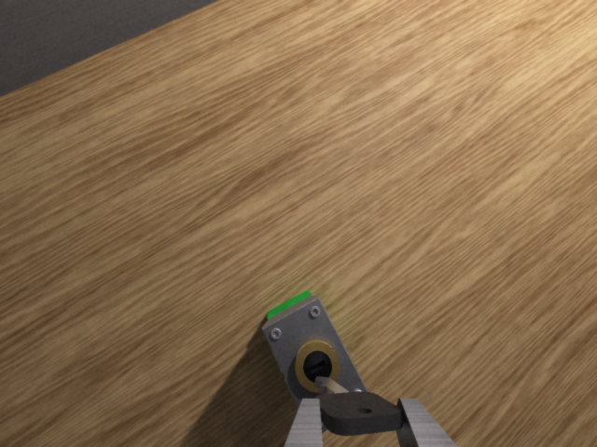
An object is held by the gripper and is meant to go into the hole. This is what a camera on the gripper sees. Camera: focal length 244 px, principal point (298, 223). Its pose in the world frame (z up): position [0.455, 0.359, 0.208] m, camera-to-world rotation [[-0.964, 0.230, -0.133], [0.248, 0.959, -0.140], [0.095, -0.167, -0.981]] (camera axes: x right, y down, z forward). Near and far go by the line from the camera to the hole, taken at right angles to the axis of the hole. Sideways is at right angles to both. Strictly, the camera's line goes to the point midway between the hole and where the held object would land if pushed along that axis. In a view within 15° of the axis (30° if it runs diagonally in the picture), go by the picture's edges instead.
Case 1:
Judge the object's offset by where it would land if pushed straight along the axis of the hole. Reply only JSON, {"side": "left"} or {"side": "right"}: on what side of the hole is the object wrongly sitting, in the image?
{"side": "left"}

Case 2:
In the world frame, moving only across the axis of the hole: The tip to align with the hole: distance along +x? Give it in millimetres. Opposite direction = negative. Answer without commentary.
-1.3

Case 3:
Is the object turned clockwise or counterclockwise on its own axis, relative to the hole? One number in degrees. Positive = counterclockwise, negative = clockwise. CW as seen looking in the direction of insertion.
-28

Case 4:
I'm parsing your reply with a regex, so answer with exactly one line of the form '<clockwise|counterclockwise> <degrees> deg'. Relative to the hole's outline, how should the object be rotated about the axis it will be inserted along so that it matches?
counterclockwise 28 deg

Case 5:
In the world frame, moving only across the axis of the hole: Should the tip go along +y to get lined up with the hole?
No

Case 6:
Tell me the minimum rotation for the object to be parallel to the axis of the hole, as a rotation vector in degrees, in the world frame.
[-2, 11, 1]

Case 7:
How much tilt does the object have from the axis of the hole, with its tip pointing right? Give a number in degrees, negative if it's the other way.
-11

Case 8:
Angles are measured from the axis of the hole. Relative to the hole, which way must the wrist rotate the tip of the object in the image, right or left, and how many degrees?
Right, 11 degrees

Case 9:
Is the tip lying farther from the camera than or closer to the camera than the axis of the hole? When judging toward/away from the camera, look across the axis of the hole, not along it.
Farther

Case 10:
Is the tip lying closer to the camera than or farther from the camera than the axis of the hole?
Farther

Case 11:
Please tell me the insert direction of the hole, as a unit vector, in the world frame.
[-0.03, 0.12, -0.99]
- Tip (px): (318, 380)
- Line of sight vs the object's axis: 20°
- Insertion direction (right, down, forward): [-0.04, 0.28, 0.96]
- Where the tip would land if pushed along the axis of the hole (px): (316, 373)
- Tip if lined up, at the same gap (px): (320, 372)
